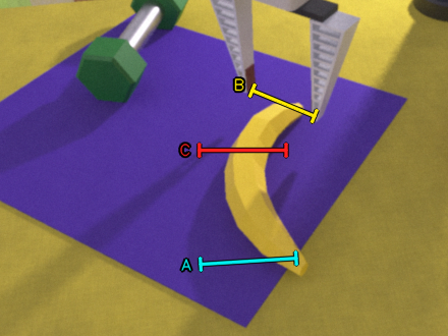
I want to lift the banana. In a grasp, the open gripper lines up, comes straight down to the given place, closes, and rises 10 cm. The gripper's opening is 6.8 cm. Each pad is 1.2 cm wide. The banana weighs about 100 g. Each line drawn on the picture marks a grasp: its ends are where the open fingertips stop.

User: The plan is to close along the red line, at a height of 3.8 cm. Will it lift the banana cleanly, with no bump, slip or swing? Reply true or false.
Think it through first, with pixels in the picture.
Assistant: Open fingertips: [199, 150] and [286, 150]
Way in: clear.
Between the pads: nothing. They close 1.0 cm short of it.
Answer: false
